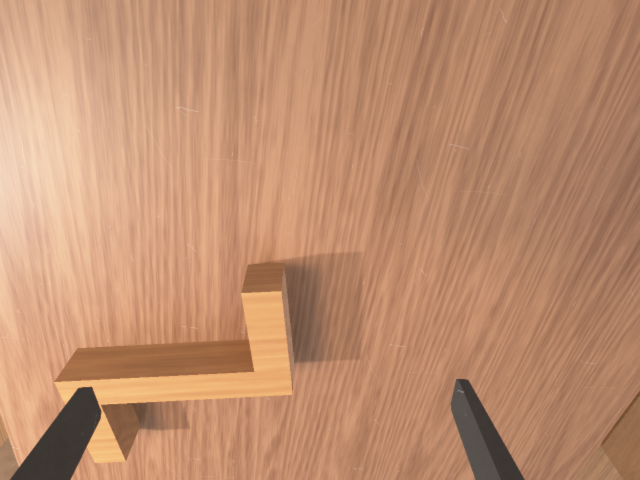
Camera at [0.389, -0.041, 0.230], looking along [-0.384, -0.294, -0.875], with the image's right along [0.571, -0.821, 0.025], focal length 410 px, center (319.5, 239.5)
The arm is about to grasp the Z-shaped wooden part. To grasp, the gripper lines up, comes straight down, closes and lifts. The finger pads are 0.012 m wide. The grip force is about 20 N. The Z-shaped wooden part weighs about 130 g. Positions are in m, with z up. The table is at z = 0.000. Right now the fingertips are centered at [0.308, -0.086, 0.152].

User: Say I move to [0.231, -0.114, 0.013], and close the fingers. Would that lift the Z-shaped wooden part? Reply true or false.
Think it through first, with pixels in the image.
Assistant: Open fingertips: [191, 309] and [339, 306]
Their height above the table: 0.013 m
Way in: clear.
The fingers overlap it by 0.018 m from their tips.
Width at the pads: 0.024 m
Once gripped, the pads press on it head-on.
Weight: about 130 g
Center of mass: [182, 370], 0.083 m horizontally from the middle of where it's gripped
The pads can hold that.
Answer: true
